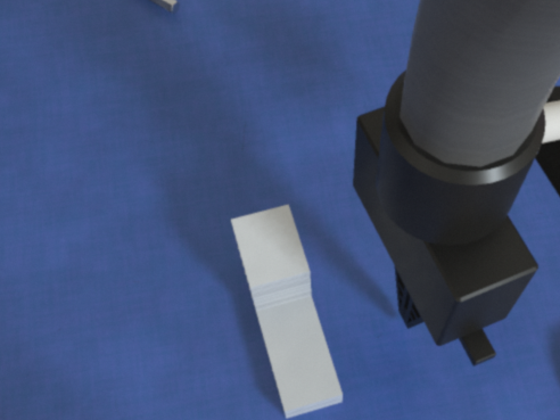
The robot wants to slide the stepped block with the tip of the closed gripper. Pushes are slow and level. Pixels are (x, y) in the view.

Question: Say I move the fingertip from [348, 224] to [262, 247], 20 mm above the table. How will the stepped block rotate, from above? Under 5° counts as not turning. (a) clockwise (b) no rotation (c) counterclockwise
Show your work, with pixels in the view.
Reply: In the view, it goes mostly left.
The center of mass is at [281, 293].
The push's line passes above the center of mass.
Pushing left, above the center of mass, turns it counterclockwise.
Answer: c
